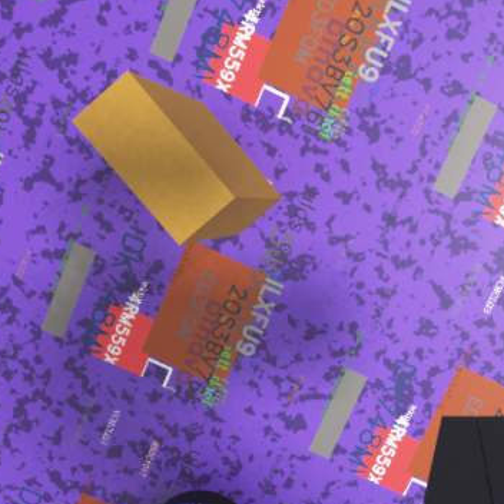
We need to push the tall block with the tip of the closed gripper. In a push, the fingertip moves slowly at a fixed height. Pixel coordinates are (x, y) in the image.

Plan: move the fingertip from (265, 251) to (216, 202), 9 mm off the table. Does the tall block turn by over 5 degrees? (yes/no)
yes
